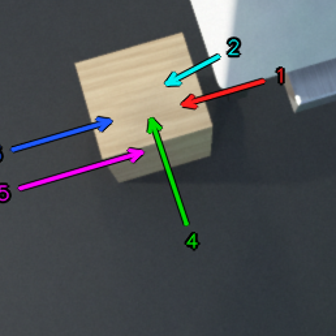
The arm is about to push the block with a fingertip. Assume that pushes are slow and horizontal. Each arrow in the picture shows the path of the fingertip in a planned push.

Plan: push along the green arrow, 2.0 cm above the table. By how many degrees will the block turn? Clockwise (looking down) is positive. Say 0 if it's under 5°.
0

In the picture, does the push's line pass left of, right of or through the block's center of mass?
Through it

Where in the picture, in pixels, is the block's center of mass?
[148, 113]

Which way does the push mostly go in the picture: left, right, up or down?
up
